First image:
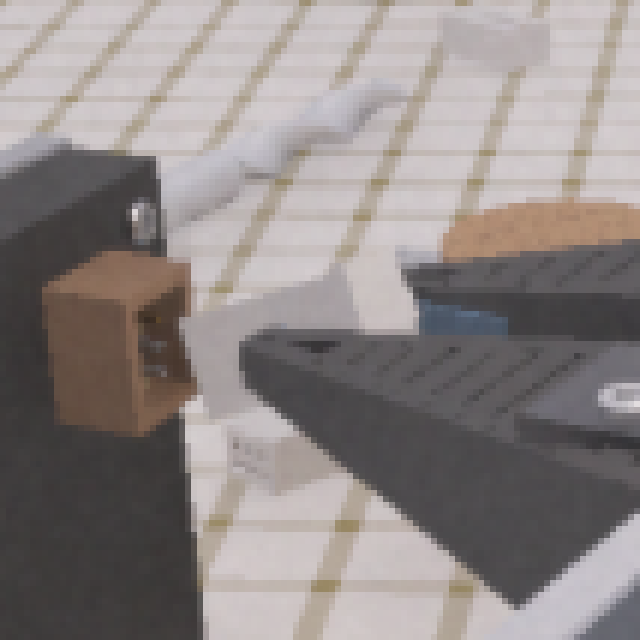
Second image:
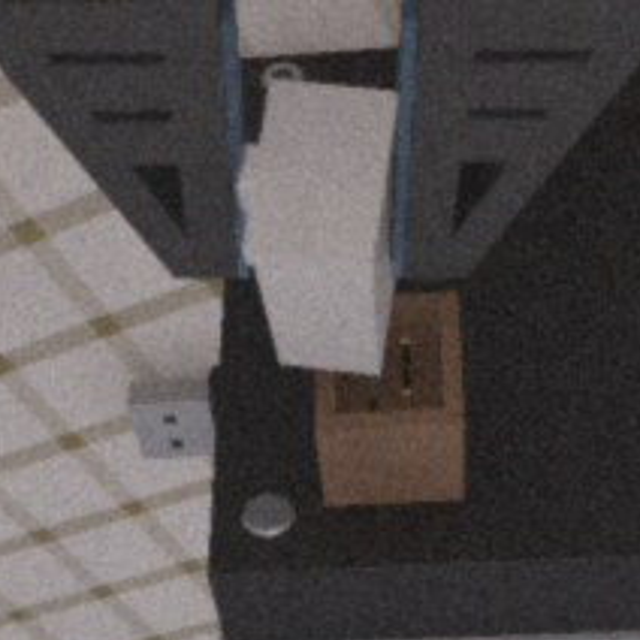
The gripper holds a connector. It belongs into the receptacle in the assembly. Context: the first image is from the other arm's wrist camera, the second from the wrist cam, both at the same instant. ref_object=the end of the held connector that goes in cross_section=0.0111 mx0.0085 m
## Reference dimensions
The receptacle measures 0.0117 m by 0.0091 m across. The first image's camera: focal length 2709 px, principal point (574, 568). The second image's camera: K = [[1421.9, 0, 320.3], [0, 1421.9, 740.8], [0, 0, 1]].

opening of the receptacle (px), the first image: (164, 348)
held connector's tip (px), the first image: (216, 363)
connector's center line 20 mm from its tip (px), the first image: (363, 321)
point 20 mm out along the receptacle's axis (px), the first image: (329, 376)
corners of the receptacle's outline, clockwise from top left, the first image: (134, 311), (183, 282), (193, 384), (146, 415)
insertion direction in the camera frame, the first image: [-0.90, -0.17, 0.40]
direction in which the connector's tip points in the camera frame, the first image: [-0.82, 0.17, 0.55]
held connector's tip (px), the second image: (339, 308)
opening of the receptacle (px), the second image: (388, 359)
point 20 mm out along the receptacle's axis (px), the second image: (376, 167)
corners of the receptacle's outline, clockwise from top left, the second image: (335, 312), (439, 306), (443, 408), (335, 414)
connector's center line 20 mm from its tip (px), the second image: (323, 192)
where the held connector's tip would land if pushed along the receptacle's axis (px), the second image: (343, 339)
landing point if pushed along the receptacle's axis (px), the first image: (187, 358)
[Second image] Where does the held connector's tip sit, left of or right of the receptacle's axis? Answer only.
left
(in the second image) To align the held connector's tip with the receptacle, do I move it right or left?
right
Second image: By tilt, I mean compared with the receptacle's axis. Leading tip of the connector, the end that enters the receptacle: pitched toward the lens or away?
Away
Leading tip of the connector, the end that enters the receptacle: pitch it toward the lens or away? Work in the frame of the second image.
Toward the lens
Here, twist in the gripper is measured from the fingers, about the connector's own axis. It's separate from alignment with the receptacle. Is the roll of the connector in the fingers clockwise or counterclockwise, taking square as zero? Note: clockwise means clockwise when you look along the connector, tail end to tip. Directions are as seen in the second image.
clockwise
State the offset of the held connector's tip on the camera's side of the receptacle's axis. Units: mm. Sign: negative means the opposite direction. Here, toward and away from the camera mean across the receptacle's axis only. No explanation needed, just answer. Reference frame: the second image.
-2.8
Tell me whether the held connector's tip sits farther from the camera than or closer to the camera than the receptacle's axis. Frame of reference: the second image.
farther
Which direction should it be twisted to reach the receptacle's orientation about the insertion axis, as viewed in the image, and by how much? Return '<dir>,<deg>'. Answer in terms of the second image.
counterclockwise,9.9
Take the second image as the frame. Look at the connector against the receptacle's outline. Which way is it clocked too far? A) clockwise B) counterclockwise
A
